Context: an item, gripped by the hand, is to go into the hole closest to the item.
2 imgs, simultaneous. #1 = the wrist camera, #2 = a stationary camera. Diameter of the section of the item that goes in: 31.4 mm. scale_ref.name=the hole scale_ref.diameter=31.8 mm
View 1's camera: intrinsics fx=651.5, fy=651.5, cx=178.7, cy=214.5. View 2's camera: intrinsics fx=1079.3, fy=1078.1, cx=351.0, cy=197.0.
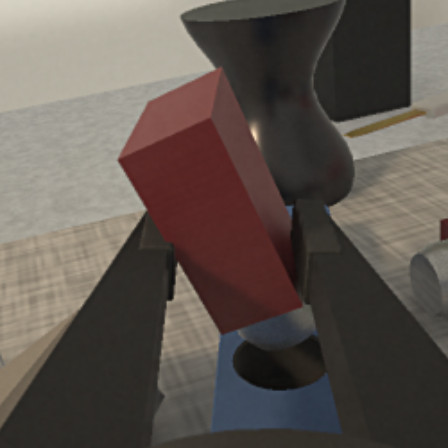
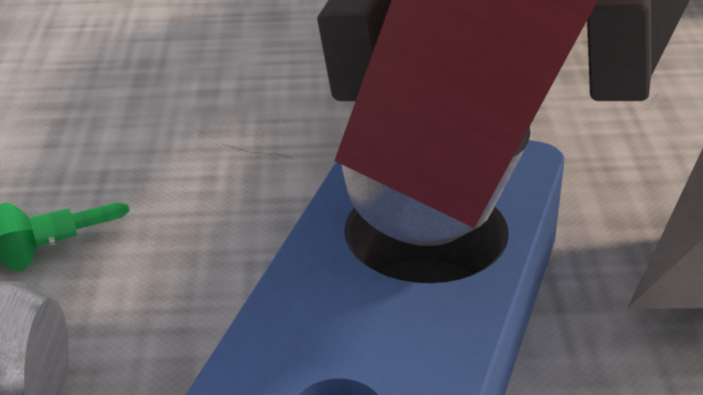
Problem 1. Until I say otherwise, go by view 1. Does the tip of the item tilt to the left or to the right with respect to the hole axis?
right

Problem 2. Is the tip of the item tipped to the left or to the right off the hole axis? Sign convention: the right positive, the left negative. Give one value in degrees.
19

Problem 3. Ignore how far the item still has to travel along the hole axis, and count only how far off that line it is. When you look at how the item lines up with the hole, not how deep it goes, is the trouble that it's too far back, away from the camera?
Yes

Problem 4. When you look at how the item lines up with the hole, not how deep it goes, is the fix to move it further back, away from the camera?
No
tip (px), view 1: (286, 324)
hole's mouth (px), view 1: (281, 357)
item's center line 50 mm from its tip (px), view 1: (223, 203)
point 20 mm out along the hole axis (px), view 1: (277, 308)
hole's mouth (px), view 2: (426, 229)
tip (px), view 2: (408, 199)
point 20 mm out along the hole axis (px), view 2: (428, 148)
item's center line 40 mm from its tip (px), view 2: (482, 36)
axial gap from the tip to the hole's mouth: 0.0102 m
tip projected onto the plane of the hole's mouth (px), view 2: (407, 239)
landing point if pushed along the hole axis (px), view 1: (288, 349)

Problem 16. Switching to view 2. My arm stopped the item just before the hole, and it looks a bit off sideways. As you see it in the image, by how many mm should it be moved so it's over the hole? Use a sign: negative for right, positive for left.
-3.7 mm

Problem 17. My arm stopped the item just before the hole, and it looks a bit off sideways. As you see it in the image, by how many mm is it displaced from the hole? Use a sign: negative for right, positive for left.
+3.7 mm
